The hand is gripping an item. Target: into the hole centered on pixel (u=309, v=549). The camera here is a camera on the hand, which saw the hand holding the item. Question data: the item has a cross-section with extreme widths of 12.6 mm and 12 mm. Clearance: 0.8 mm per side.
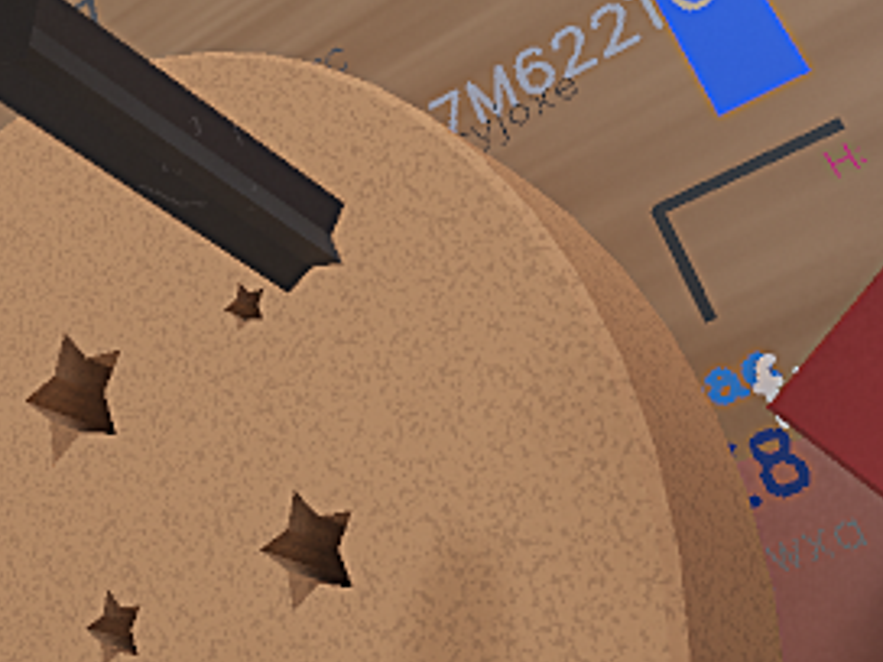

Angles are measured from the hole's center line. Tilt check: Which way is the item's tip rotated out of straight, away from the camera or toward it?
The tip is rotated 6° toward the camera.
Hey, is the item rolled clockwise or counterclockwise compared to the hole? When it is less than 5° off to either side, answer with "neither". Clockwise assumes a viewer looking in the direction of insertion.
neither
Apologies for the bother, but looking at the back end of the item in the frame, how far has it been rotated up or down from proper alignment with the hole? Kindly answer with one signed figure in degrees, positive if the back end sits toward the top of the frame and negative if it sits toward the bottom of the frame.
+6°
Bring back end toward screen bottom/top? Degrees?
Toward screen bottom, 6°
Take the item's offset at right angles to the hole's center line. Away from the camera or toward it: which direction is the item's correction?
Away from the camera.
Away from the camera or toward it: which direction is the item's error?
Toward the camera.
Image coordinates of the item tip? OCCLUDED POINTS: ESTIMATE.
(305, 242)
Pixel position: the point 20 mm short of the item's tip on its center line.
(196, 166)
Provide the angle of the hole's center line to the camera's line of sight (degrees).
35
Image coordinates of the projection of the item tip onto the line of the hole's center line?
(117, 484)
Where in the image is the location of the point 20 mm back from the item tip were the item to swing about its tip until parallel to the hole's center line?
(202, 186)
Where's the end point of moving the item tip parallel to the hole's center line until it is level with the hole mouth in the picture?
(481, 335)
